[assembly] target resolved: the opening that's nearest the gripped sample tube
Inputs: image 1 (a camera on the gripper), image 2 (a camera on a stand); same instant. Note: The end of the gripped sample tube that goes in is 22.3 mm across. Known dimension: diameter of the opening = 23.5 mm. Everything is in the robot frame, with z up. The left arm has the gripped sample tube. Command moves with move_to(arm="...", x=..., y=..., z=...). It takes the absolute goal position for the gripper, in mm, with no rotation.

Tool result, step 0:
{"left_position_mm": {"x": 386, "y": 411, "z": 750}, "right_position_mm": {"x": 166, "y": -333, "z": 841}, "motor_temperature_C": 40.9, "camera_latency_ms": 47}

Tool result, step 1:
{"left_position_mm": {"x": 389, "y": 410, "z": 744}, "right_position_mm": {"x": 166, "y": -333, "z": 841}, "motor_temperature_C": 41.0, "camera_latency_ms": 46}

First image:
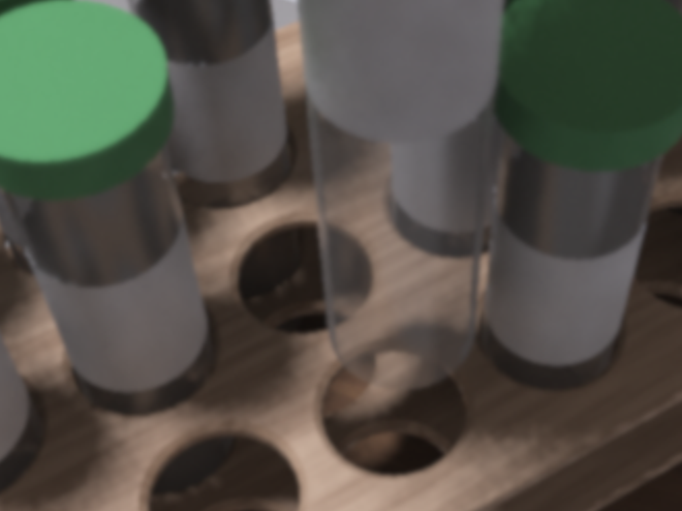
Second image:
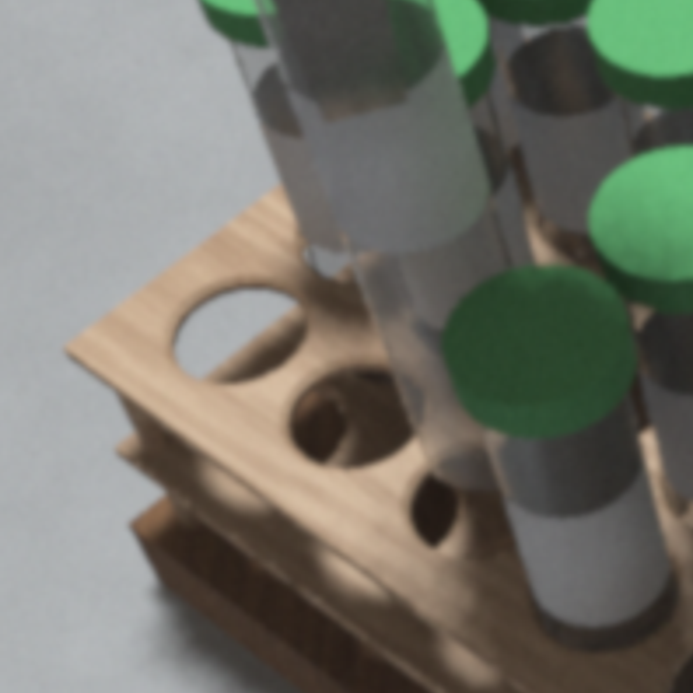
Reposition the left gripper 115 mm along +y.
move_to(arm="left", x=389, y=525, z=744)
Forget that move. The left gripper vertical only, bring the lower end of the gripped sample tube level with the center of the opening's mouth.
move_to(arm="left", x=389, y=410, z=729)
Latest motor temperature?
41.0 C
